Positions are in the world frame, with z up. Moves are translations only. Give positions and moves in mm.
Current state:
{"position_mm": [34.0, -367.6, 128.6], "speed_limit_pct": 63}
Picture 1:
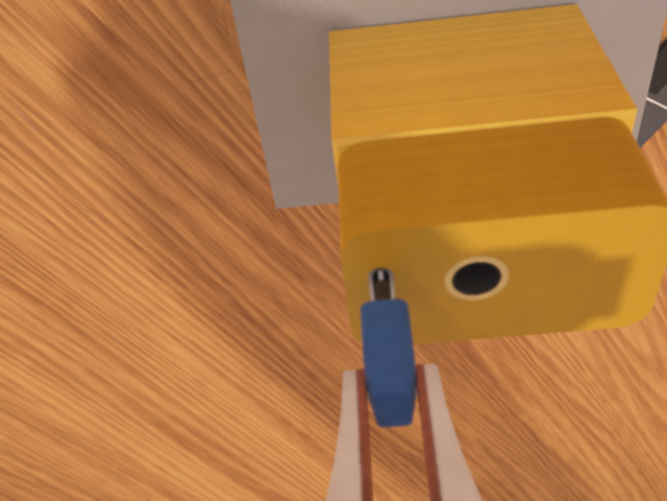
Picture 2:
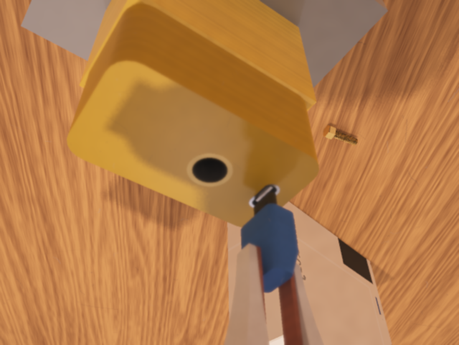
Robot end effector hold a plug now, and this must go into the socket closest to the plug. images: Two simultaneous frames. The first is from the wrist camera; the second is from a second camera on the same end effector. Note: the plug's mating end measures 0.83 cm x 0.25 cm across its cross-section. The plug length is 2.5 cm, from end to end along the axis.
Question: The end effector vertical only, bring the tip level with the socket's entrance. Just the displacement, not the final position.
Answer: [0.0, 0.0, -1.7]

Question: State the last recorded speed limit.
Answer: 63%
